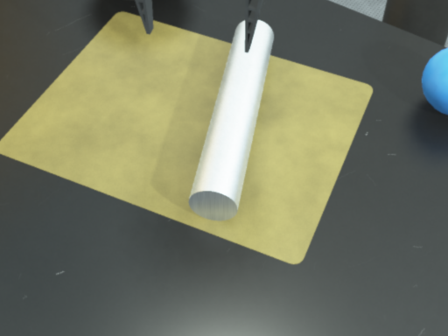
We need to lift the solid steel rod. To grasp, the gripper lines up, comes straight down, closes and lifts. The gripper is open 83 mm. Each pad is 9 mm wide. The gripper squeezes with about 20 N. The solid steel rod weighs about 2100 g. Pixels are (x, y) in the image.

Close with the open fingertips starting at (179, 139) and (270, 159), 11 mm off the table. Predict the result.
It swings in the fingers, since they grip too far from its center of mass.
